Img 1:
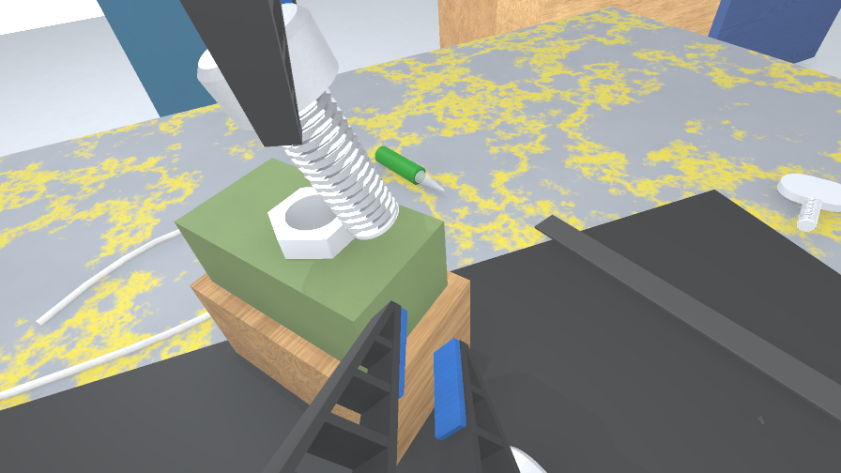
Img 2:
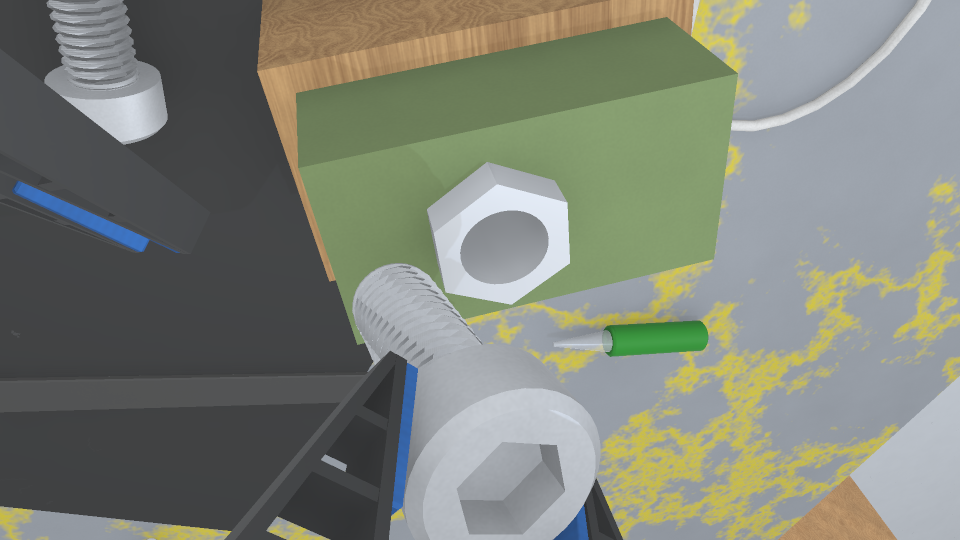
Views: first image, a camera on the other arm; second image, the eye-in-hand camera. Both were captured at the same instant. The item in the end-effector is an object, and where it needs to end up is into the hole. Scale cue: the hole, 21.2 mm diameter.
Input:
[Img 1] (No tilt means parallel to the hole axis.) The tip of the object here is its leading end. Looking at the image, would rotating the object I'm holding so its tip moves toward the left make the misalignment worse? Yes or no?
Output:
No

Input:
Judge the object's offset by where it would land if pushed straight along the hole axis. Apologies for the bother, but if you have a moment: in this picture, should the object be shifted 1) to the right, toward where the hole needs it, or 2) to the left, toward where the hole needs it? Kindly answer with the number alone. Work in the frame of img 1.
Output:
2

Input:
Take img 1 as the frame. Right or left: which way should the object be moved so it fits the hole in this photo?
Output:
left

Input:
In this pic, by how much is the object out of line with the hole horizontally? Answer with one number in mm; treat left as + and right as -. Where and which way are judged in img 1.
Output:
-20.4 mm

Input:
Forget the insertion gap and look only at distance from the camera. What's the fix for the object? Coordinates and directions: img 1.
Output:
Move it away from the camera.

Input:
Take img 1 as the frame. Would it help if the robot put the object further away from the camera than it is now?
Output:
Yes
